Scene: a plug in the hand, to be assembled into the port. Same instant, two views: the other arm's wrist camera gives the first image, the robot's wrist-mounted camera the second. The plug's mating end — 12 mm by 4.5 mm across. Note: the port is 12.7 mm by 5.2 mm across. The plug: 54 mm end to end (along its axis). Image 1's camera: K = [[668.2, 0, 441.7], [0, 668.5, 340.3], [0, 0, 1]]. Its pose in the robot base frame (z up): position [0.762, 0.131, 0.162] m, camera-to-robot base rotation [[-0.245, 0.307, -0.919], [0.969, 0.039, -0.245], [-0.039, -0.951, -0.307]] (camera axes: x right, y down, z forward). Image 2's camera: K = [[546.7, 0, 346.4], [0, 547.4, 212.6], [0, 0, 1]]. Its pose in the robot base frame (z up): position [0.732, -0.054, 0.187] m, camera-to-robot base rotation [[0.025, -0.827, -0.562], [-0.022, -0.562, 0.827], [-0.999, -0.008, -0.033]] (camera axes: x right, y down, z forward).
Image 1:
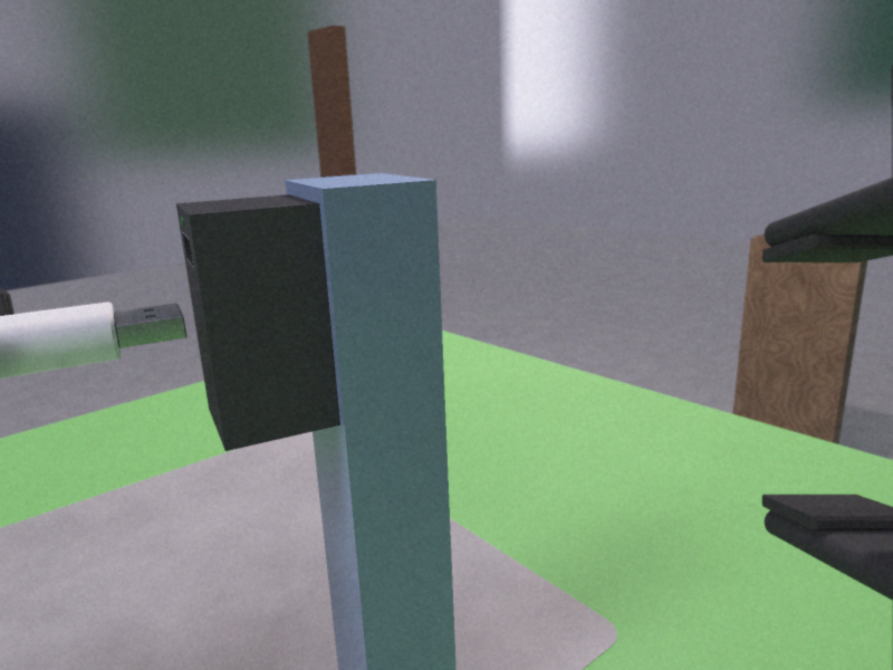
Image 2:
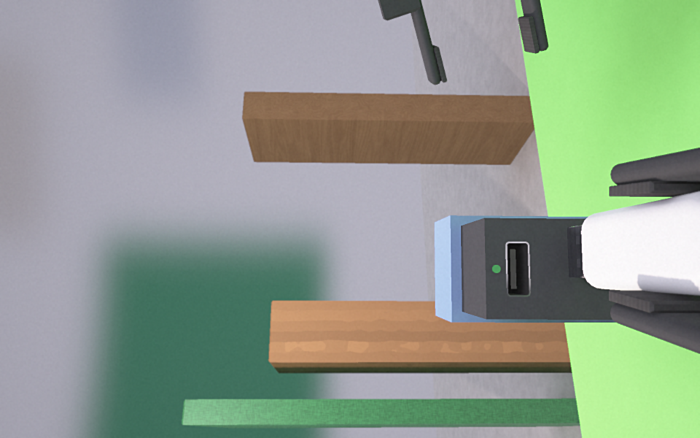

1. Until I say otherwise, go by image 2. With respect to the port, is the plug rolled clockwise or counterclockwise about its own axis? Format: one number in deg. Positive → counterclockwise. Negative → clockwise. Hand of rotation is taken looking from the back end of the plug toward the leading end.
0
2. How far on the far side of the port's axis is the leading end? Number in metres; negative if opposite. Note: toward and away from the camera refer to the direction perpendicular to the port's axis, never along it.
0.013
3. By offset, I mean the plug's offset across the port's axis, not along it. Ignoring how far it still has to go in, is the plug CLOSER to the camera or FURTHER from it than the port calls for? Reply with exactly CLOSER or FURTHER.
FURTHER
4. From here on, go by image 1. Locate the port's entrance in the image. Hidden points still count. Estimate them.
(188, 249)
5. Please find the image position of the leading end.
(182, 319)
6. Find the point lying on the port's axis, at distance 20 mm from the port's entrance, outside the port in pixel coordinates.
(76, 261)
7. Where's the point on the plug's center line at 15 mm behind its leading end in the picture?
(98, 332)
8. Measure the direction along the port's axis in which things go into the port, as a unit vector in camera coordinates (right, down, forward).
[0.90, -0.17, 0.41]
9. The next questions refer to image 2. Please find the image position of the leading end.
(576, 252)
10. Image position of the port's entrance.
(517, 269)
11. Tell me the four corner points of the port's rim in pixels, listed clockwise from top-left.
(506, 242), (527, 243), (529, 295), (508, 295)
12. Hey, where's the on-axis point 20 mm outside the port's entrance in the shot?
(551, 268)
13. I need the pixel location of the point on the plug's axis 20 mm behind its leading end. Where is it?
(621, 249)
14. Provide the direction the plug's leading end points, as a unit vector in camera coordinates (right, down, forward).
[-0.03, 0.10, 0.99]
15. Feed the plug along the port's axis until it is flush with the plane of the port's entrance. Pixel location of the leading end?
(570, 252)
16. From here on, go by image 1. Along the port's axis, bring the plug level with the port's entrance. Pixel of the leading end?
(200, 317)
